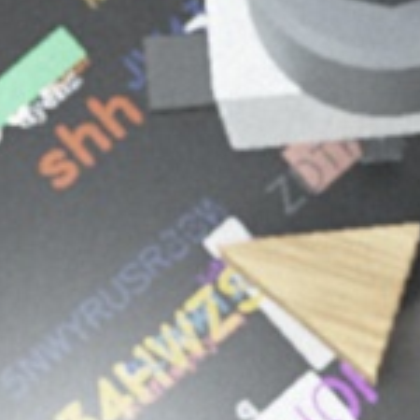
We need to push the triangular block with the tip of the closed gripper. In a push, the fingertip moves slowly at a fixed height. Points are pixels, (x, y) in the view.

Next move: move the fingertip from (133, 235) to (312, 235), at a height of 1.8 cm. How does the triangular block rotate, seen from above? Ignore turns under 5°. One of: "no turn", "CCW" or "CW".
no turn
